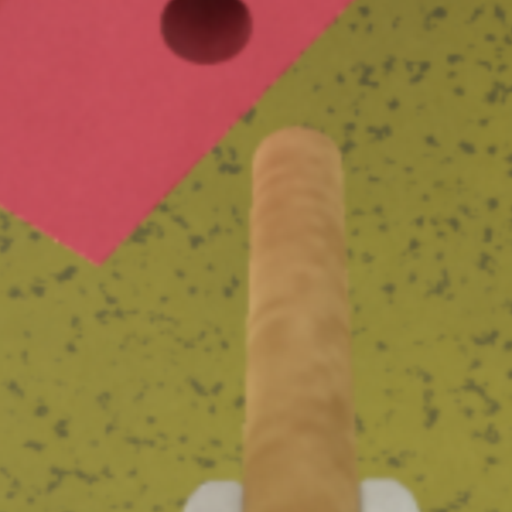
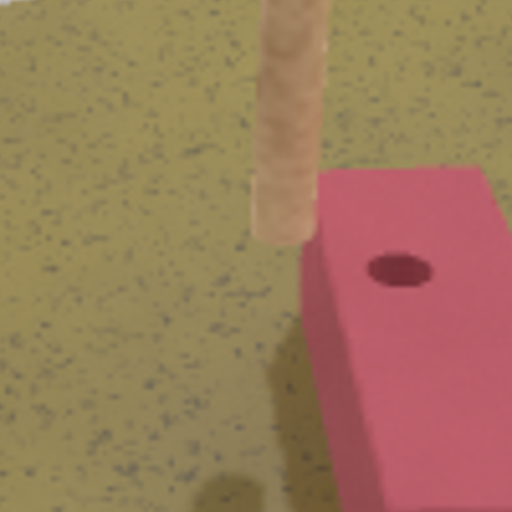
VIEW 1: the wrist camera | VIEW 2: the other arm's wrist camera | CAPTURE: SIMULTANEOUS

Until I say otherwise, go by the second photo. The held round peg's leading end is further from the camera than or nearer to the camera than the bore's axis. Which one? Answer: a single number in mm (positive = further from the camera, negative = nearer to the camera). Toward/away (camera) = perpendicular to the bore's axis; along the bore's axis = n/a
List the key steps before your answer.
The second photo: tip at (281, 229), bore at (399, 270)
The first photo: tip at (297, 164), bore at (206, 25)
Let g be the gap along the axis, d the offset away from the second photo's camera, and s the offset to the right in the second photo
s ≈ -18.2 mm
In the second photo it looks 5.1 mm out along the axis: 0.86 g + 0.51 d + 0.02 s = 5.1
In the first photo it looks 10.9 mm across the axis (right is positive): -0.7 d - 0.71 s = 10.9
Solving: g = 4.6 mm, d = 2.9 mm
Answer: 2.9
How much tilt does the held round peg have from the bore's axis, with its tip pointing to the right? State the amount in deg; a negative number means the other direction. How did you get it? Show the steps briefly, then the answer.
Tip at (281, 229)
30 mm back along its center line: (291, 55)
If it were straight, that would be at (284, 54)
The difference has a component of 7.1 px to the right
At about 6.8 px/mm, that's 7.1 / 6.8 = 1.0 mm
Its rear end leans asin(1.0 / 30) = 2° that way, so its tip points to the left
Answer: -2
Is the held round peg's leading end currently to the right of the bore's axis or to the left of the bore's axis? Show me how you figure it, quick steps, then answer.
Tip at (281, 229), bore at (399, 270)
Gap along the axis ≈ 4.5 mm
Pushed straight in, it lands at (281, 254)
Its miss has a component of 119.0 px to the left
Scale that way ≈ 6.53 px/mm
Offset = 119.0 / 6.53 = 18.2 mm
Answer: left
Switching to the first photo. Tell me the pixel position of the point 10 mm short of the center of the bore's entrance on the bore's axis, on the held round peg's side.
(203, 73)
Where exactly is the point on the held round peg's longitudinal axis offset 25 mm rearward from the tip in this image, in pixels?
(298, 304)
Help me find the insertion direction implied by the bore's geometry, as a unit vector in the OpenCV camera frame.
[-0.03, -0.48, 0.88]
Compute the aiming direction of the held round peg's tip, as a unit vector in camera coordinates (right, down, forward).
[-0.01, -0.45, 0.89]
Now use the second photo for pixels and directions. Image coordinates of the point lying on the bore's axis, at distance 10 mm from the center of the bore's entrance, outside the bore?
(402, 213)
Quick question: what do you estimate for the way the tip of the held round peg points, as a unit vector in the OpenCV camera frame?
[0.03, 0.89, 0.46]
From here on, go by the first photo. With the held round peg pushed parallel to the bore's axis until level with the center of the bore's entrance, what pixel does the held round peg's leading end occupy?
(296, 141)
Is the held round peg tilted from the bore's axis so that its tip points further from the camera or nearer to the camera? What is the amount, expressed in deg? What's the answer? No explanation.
2° further
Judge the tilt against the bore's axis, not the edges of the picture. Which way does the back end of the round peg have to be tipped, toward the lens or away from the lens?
Away from the lens
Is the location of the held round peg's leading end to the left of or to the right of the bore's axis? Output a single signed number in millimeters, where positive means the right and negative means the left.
10.1
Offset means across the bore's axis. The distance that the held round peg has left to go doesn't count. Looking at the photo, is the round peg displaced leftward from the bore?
No
